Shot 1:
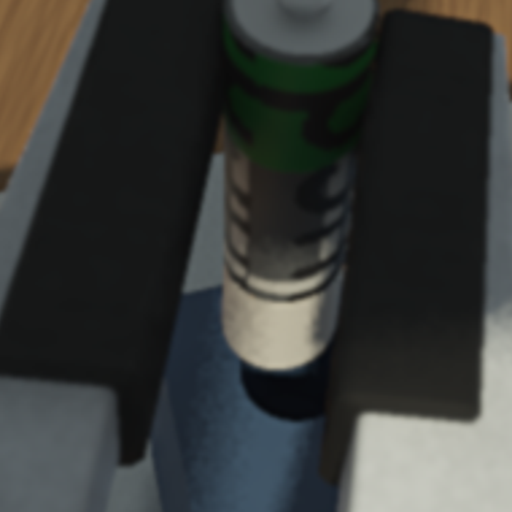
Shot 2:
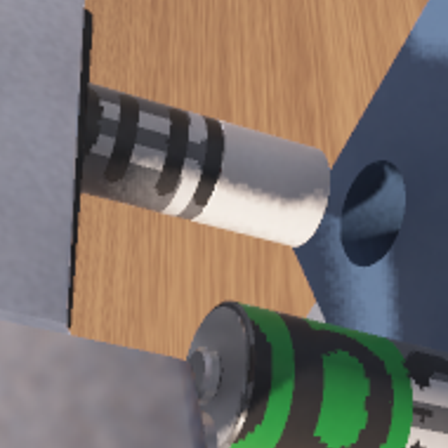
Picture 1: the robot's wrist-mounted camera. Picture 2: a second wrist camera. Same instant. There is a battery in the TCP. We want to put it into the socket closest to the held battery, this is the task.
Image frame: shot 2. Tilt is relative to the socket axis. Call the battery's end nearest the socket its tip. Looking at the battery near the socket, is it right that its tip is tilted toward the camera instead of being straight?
Yes
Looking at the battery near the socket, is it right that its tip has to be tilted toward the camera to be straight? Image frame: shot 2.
No
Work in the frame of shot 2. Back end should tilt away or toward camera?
toward
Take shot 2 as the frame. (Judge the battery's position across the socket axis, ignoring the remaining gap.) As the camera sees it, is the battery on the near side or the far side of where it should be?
the far side
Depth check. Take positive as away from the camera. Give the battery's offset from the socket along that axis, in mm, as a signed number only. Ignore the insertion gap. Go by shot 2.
+3
